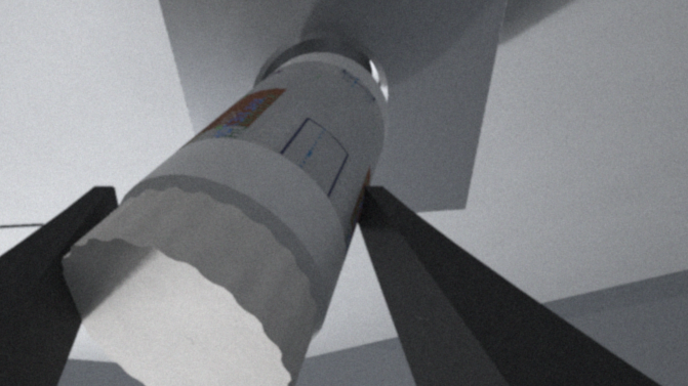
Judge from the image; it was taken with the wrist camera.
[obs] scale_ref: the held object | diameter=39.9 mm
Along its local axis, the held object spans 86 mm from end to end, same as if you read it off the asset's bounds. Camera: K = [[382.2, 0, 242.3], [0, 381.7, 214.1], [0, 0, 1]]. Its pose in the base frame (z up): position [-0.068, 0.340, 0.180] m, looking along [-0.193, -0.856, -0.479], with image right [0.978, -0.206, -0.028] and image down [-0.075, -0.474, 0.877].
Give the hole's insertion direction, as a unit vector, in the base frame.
[0.00, -0.42, -0.91]

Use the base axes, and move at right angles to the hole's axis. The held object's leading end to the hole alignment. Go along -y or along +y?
-y

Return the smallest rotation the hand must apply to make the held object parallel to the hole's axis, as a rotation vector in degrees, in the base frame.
[3, 16, -7]

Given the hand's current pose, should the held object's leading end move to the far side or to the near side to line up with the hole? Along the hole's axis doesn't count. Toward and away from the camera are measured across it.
far side

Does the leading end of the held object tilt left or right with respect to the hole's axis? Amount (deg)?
17° right

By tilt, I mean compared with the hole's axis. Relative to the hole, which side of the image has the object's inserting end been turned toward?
Right

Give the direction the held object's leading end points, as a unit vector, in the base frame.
[0.30, -0.44, -0.85]

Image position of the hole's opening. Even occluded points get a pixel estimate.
[317, 104]

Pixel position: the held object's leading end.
[321, 119]

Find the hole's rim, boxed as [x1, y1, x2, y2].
[256, 38, 381, 158]

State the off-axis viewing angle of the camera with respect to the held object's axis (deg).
26

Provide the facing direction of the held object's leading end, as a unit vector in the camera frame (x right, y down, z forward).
[0.41, -0.56, 0.72]

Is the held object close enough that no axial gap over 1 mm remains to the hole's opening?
no

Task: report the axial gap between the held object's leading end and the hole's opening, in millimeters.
16

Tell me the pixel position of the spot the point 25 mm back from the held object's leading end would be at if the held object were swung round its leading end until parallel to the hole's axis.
[326, 158]

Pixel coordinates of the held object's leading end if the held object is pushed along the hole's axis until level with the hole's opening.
[318, 100]
